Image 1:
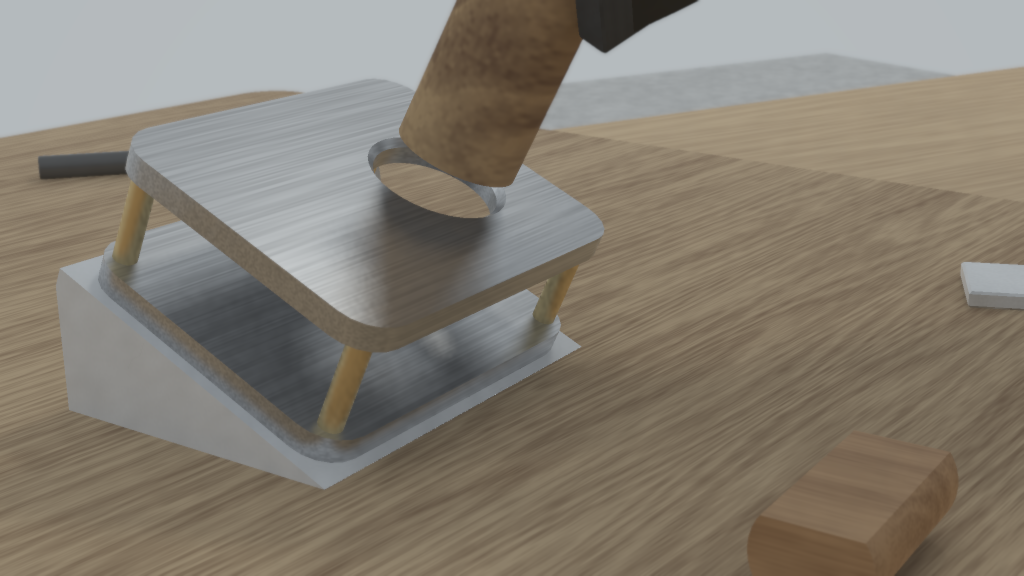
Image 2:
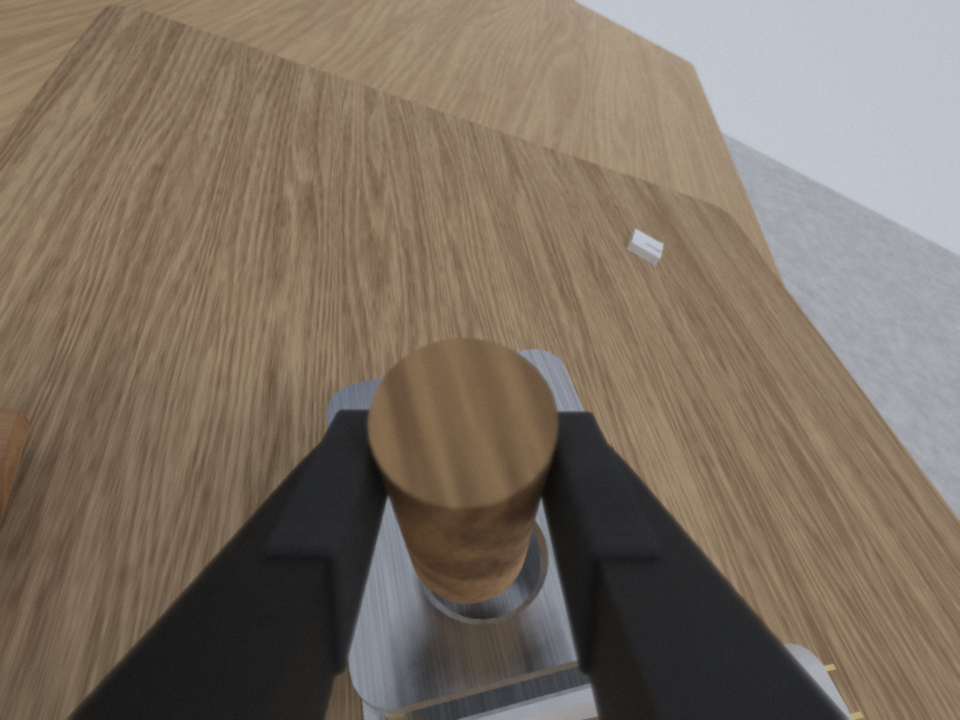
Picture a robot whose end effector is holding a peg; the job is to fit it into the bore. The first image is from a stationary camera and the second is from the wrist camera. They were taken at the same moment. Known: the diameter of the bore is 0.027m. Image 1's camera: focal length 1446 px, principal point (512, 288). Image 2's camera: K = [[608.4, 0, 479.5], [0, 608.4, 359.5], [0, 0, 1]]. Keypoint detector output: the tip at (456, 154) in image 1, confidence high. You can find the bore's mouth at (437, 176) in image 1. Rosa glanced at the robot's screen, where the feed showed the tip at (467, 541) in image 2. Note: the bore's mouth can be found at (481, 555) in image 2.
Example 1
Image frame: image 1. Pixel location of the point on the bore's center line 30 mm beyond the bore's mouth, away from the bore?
(485, 48)

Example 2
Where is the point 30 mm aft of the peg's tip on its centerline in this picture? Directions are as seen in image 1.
(518, 21)

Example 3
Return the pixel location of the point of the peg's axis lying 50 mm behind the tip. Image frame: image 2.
(464, 444)

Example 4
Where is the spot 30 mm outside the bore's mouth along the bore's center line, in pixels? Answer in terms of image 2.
(478, 491)

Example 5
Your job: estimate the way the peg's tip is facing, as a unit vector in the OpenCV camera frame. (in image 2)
[-0.01, 0.54, 0.84]

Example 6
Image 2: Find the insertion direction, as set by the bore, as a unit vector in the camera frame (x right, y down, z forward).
[0.02, 0.65, 0.76]

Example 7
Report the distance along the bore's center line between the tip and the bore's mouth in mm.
7.3 mm

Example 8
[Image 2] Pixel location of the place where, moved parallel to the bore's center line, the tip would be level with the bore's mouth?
(469, 554)

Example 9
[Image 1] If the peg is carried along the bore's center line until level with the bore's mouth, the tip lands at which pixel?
(445, 184)

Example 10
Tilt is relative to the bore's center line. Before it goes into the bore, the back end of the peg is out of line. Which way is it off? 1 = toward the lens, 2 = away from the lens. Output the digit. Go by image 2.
1

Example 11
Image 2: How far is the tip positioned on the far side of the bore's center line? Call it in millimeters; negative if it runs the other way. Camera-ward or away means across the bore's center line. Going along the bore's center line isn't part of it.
0.3

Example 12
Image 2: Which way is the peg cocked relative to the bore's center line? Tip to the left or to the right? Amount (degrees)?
left, 1 deg
